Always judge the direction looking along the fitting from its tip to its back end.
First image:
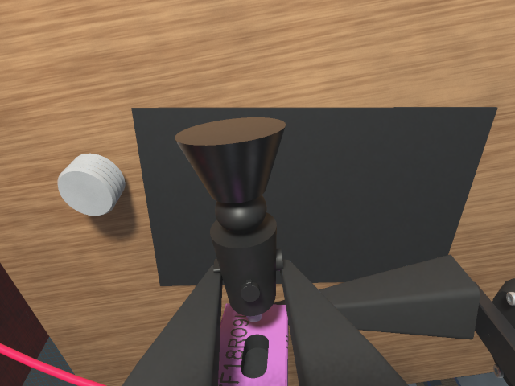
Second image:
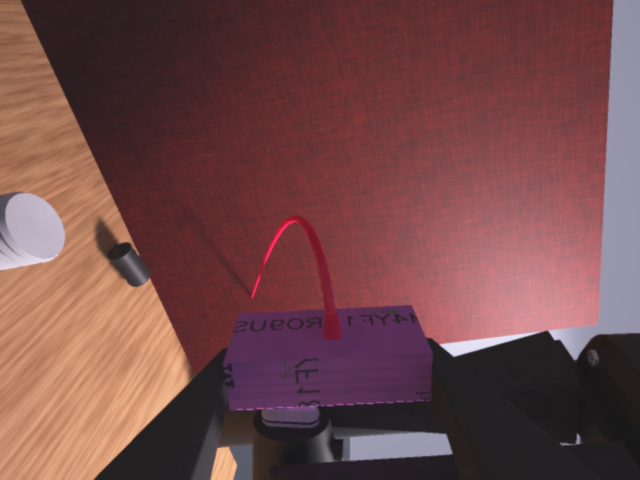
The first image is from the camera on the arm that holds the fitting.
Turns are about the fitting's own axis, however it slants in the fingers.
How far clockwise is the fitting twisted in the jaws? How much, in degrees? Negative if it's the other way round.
+0.5
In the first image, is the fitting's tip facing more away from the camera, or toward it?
away
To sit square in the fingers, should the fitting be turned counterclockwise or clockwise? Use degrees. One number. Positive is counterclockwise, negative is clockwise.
+0.5
